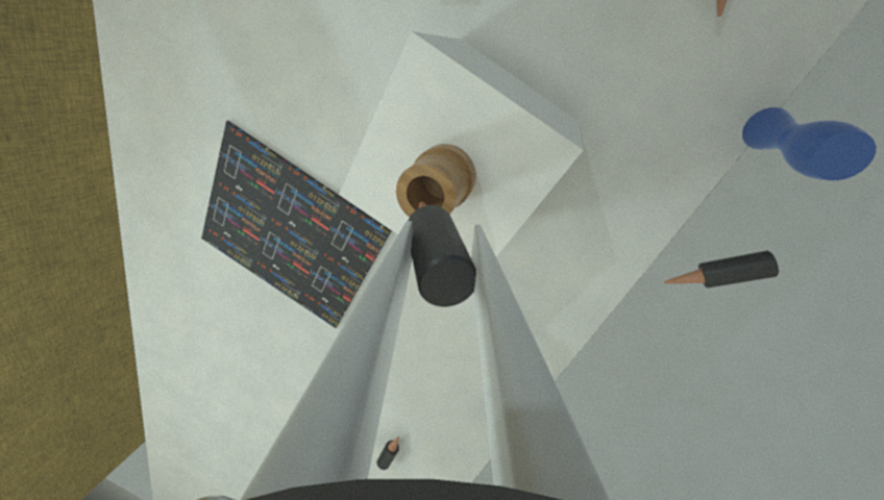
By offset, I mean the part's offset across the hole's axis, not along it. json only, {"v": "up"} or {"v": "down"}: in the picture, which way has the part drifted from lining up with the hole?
{"v": "down"}
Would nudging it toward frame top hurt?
No
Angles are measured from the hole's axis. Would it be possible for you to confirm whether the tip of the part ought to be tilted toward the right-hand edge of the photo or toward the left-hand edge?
It ought to be tilted toward the right-hand edge.
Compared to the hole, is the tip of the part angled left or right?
Left.
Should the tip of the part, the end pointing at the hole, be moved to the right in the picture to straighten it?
Yes
